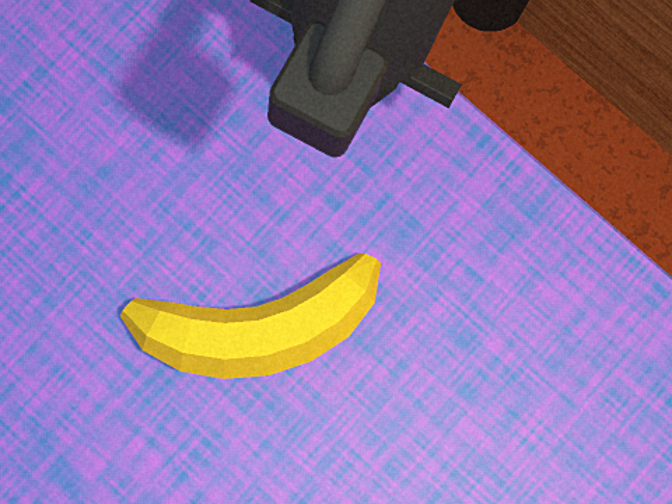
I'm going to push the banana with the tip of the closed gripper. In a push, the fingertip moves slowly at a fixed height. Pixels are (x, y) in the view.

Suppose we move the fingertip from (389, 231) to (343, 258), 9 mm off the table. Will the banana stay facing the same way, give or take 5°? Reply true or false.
true
